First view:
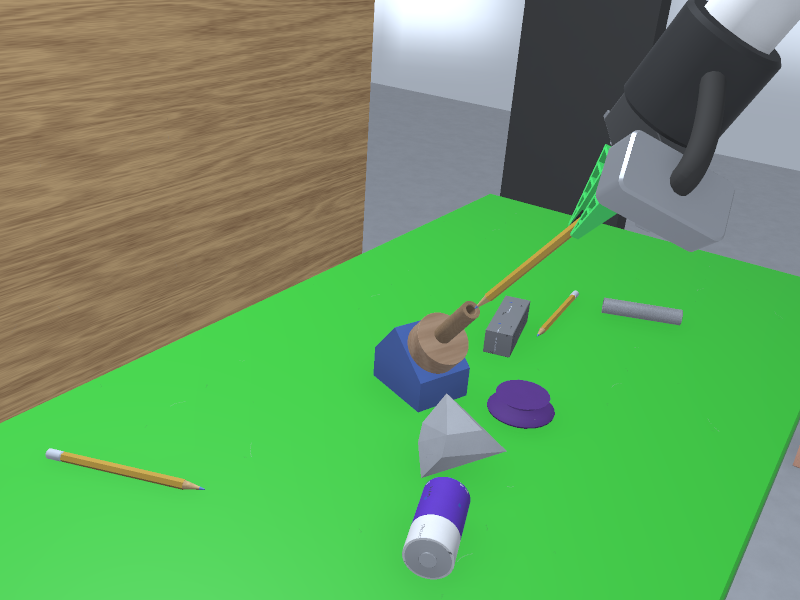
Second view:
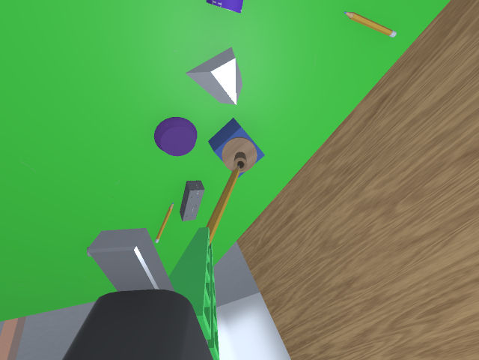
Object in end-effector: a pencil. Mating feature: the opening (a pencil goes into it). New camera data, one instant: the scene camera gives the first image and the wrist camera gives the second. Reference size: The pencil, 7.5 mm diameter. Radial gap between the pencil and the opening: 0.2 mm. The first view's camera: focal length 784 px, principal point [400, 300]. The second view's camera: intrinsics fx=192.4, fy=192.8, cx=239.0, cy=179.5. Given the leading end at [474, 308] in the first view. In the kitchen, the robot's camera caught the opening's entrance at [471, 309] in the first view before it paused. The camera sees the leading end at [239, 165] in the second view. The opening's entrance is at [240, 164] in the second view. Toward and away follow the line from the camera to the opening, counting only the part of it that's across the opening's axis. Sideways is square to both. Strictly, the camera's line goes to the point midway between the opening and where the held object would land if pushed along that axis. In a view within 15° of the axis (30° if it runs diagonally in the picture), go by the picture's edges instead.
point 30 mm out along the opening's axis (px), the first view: [491, 292]
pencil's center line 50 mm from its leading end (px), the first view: [520, 271]
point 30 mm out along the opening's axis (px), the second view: [240, 170]
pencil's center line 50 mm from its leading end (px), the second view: [227, 191]
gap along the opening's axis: 2.8 mm
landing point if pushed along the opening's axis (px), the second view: [239, 164]
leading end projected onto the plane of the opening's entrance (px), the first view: [472, 310]

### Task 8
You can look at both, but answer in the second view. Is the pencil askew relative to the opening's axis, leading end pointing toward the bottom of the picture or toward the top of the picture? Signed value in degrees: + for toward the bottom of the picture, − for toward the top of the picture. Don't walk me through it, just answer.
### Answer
-16

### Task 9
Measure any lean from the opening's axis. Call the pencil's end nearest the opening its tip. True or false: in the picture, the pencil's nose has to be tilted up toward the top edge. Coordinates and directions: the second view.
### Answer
False

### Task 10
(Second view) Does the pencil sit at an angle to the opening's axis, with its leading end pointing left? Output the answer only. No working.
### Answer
no
